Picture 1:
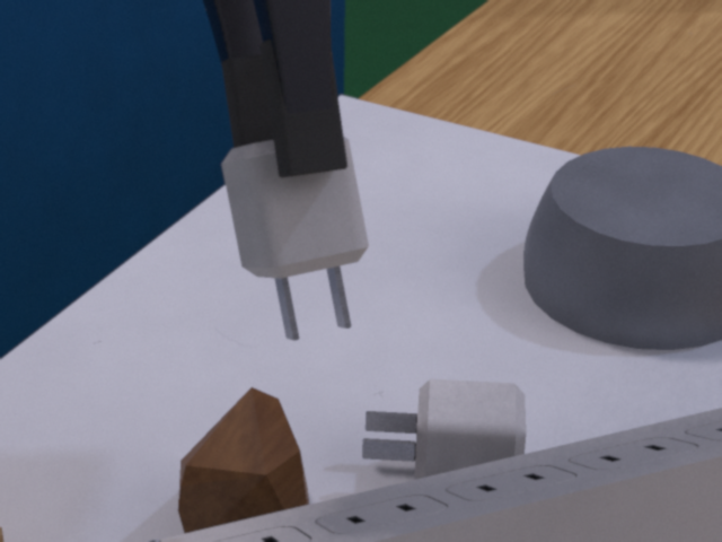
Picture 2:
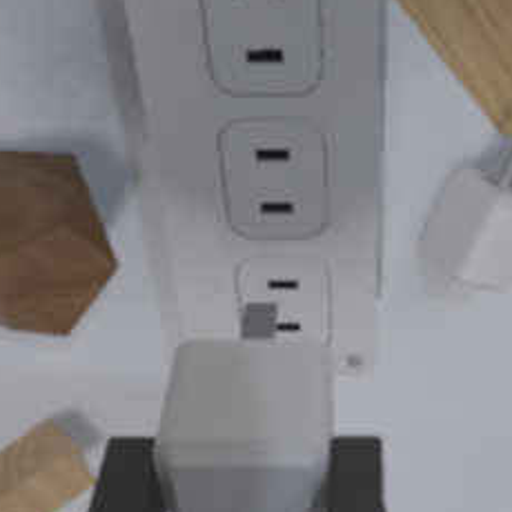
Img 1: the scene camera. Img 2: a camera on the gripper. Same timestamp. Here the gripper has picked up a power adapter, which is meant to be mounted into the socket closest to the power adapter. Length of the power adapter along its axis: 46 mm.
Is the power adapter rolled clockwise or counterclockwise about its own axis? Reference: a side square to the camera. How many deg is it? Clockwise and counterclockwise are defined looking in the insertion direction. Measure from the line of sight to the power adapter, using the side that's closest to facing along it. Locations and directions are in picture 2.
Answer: counterclockwise, 10°
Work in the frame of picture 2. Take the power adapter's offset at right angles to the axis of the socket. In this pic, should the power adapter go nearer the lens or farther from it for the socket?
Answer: Nearer
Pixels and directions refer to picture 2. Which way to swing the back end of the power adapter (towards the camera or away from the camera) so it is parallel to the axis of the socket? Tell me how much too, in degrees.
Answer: towards, 2°
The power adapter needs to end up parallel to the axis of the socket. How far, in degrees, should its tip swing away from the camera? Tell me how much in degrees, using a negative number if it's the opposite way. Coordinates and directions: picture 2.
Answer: +2
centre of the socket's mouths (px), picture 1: (380, 513)
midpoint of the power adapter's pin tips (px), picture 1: (319, 333)
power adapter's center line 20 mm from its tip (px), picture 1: (302, 248)
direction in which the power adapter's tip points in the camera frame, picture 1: [0.19, 0.98, 0.08]
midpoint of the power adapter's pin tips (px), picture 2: (264, 330)
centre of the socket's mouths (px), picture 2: (274, 182)
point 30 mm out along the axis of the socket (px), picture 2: (265, 255)
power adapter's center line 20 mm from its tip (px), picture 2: (256, 399)
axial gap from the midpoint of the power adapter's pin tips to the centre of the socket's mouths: 4.5 cm
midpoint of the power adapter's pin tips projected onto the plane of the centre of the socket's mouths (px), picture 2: (278, 213)
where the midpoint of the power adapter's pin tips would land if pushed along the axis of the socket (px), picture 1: (349, 521)
